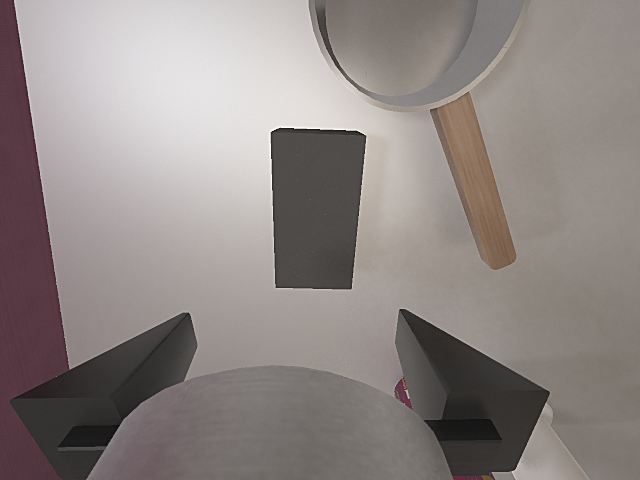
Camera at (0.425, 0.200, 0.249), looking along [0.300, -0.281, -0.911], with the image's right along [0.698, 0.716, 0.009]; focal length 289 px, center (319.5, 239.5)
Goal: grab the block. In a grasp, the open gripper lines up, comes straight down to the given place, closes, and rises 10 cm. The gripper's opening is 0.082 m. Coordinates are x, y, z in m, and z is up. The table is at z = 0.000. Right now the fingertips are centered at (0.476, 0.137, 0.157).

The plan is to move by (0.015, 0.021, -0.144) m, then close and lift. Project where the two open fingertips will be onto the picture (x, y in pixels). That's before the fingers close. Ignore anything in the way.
(288, 208) and (384, 206)

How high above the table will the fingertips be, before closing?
0.013 m

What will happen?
A finger hits the block on the way in.

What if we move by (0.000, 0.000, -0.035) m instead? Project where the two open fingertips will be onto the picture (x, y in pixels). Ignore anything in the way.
(219, 281) and (379, 279)

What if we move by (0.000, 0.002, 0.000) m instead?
(197, 326) and (401, 323)
